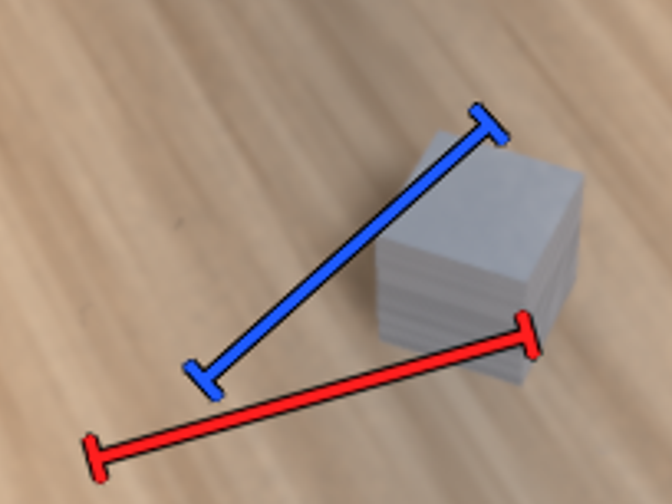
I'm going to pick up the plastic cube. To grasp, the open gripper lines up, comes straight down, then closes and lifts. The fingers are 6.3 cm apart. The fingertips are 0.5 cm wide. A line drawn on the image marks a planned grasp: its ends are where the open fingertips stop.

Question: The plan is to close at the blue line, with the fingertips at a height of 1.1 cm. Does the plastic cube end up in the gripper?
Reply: No
